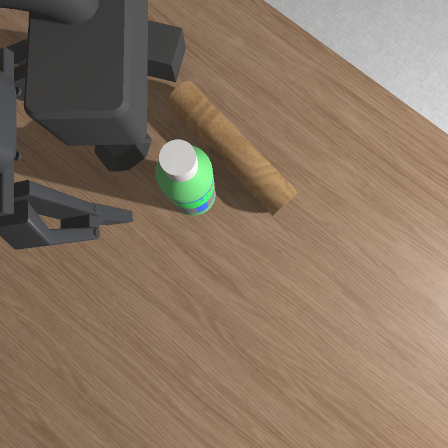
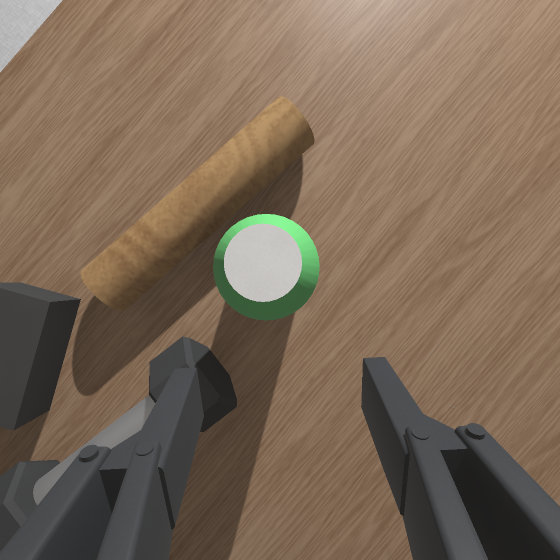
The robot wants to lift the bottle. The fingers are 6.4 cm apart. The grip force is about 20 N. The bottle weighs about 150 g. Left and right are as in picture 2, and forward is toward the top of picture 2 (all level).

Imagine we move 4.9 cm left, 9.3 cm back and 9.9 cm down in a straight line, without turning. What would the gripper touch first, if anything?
Nothing
